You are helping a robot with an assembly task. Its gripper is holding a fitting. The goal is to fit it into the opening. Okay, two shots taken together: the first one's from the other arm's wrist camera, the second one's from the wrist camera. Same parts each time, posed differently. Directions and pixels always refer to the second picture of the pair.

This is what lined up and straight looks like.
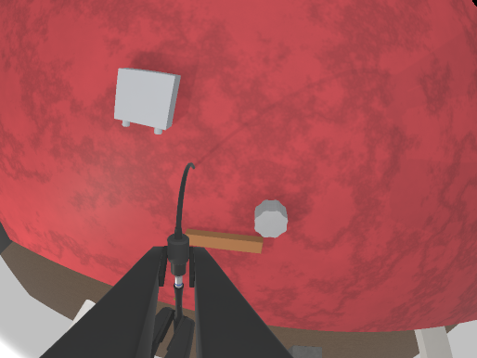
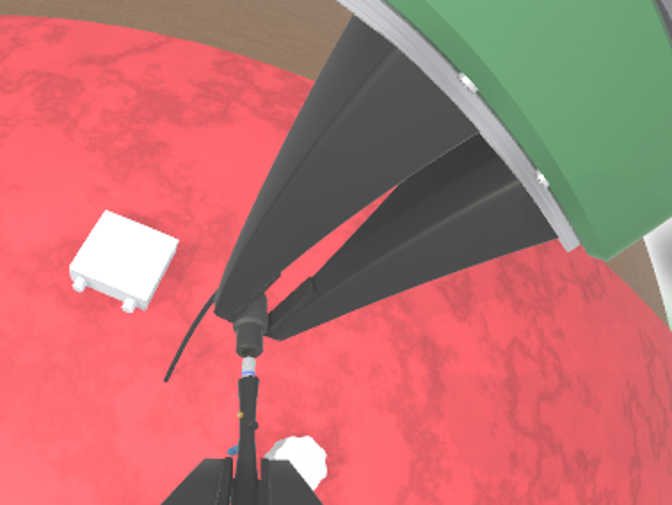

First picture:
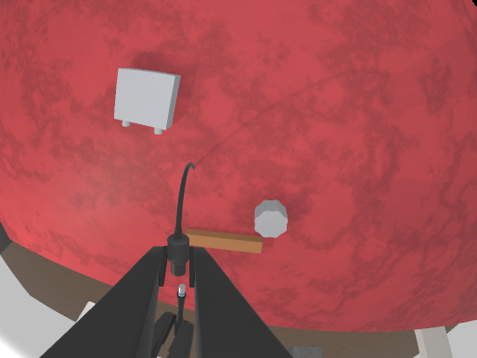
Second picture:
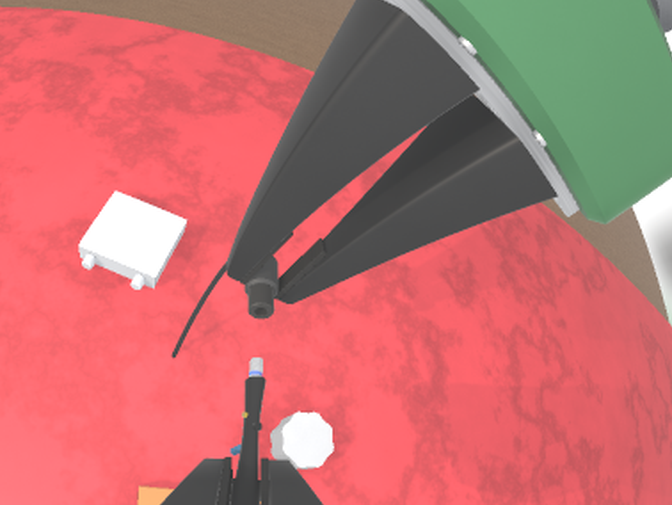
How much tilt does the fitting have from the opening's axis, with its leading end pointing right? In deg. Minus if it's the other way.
3
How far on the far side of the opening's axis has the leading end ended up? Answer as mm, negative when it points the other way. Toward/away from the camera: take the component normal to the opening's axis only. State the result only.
5.2
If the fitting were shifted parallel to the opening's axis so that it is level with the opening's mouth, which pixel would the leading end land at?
(257, 320)

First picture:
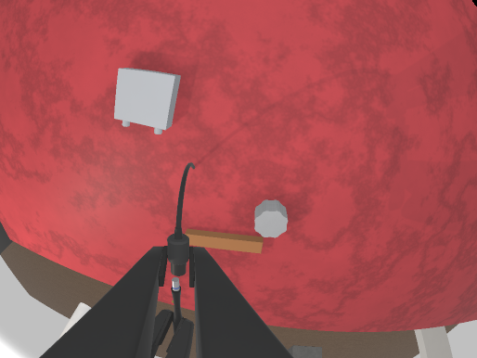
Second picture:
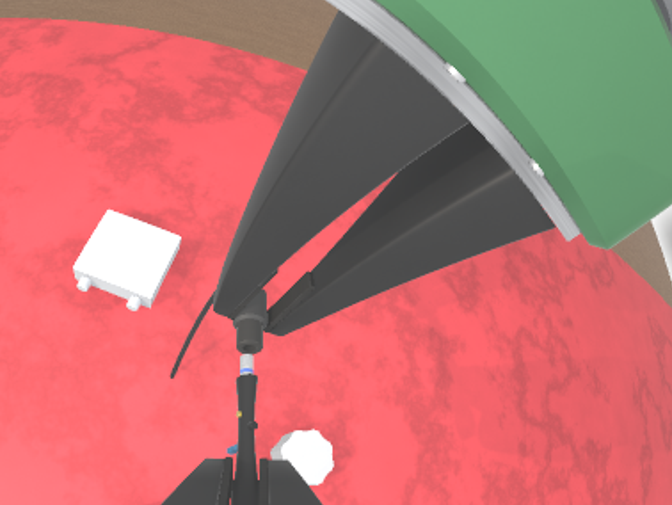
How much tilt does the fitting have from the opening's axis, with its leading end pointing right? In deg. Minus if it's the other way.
-1
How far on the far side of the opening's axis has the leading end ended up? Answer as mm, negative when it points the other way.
-2.3
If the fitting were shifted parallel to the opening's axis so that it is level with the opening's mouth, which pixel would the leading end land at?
(247, 344)
